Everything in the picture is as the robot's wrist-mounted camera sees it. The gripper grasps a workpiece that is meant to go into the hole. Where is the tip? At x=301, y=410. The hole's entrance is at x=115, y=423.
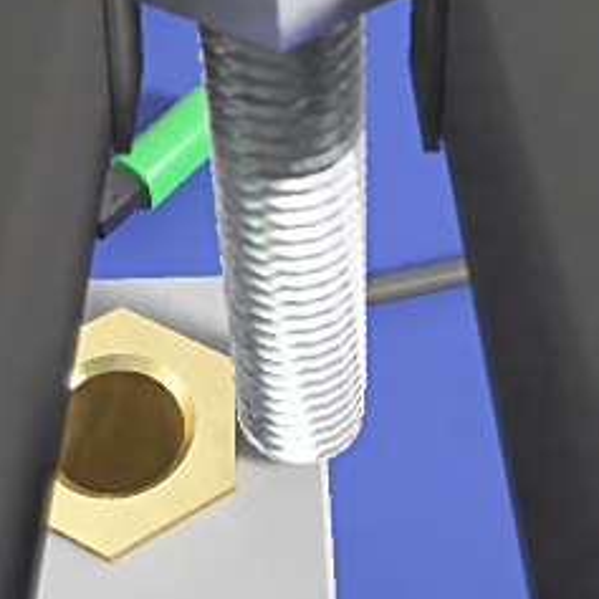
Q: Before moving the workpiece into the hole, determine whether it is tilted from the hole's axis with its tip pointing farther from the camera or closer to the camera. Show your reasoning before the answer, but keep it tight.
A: If it were straight, the workpiece would be seen about 30° from end-on
It's seen about 32° from end-on
Its tail end leans 32 - 30 = 2° farther from the camera, so its tip points closer to the camera
So: Closer
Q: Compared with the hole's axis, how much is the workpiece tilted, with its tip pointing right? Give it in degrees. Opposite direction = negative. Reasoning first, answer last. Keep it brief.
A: Tip at x=301, y=410
50 mm back along its center line: x=286, y=136
If it were straight, that would be at x=303, y=148
The difference has a component of 15.1 px left
At about 9.96 px/mm, that's 15.1 / 9.96 = 1.5 mm
Its tail end leans asin(1.5 / 50) = 2° that way, so its tip points right
So: 2
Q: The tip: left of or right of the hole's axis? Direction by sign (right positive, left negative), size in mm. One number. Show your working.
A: Tip at x=301, y=410, hole at x=115, y=423
Gap along the axis ≈ 0.5 mm
Pushed straight in, it lands at x=301, y=412
Its miss has a component of 186.1 px right
Scale that way ≈ 8.14 px/mm
Offset = 186.1 / 8.14 = 22.9 mm
So: 22.9
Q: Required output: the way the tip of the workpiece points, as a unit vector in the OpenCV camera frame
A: [0.05, 0.74, 0.67]
